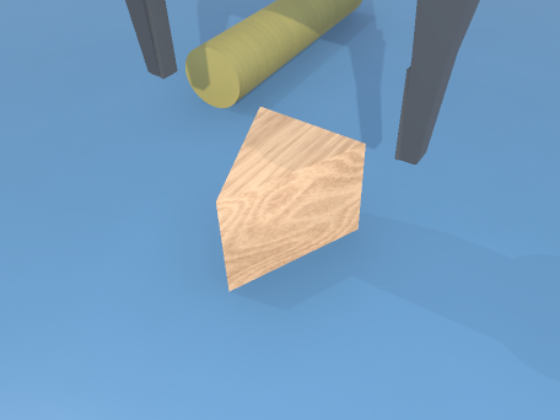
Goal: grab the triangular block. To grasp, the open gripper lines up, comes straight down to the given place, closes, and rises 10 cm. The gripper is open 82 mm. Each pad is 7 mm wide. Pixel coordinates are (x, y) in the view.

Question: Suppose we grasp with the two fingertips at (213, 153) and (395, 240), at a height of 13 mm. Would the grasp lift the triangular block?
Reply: Yes
